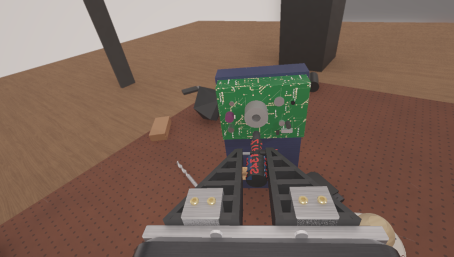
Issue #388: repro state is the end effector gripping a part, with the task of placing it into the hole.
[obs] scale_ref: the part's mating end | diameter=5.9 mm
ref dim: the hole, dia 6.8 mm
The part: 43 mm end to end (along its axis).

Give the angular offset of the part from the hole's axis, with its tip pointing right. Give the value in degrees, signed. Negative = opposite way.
1
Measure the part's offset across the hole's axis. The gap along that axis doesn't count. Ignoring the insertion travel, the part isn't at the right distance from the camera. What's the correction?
Bring it closer to the camera.
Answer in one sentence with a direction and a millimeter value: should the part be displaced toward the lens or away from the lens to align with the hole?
It should be displaced 6.4 mm toward the lens.
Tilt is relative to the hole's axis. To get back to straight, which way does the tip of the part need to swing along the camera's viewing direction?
Away from the camera
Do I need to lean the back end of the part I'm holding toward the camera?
Yes.
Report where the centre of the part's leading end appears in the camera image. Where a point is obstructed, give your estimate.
(256, 133)
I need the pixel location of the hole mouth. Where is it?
(256, 118)
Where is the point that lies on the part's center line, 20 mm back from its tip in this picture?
(256, 152)
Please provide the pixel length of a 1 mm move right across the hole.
1.3
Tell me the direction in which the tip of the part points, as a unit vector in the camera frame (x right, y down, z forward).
[0.09, -0.64, 0.76]
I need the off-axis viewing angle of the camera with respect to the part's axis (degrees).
41
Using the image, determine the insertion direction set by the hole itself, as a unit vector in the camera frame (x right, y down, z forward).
[0.08, -0.58, 0.81]
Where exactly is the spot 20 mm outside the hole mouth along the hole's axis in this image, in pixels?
(256, 133)
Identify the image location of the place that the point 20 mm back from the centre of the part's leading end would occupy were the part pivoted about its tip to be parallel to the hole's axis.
(257, 151)
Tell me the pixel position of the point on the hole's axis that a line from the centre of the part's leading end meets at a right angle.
(256, 126)
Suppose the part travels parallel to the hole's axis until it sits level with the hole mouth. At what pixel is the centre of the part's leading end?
(256, 124)
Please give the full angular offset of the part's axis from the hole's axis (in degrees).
4
